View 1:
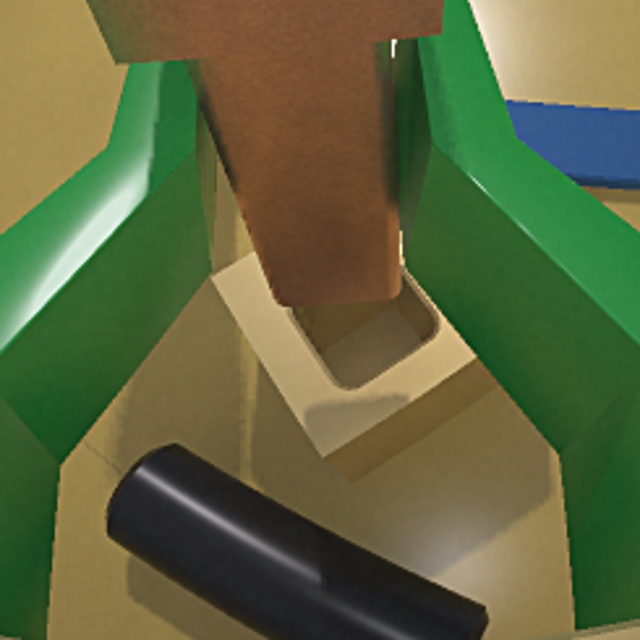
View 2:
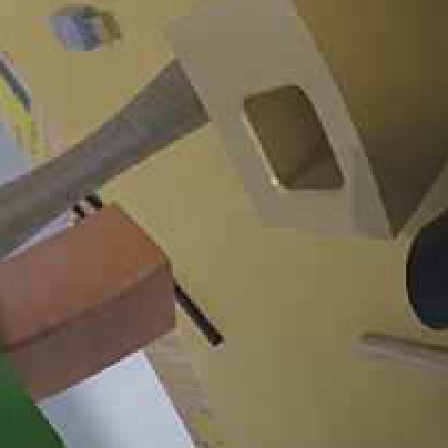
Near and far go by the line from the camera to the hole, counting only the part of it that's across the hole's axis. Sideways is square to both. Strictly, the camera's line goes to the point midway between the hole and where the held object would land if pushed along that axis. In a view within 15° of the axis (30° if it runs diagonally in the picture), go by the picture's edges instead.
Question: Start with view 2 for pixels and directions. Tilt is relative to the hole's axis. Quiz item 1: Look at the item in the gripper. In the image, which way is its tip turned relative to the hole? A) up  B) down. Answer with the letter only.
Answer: B
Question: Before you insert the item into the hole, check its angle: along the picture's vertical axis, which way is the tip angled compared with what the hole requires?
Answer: Down
